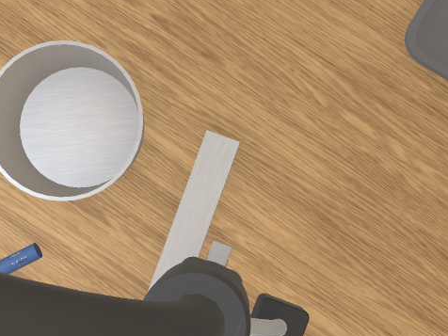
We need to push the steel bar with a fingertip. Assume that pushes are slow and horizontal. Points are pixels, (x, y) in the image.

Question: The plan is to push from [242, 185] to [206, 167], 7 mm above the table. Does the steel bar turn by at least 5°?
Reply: Yes
